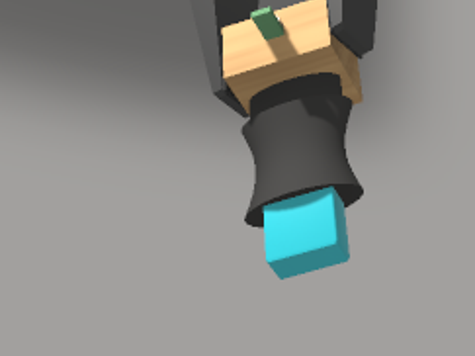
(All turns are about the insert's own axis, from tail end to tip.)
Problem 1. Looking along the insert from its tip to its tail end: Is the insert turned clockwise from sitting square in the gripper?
yes

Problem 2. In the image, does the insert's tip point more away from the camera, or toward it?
toward
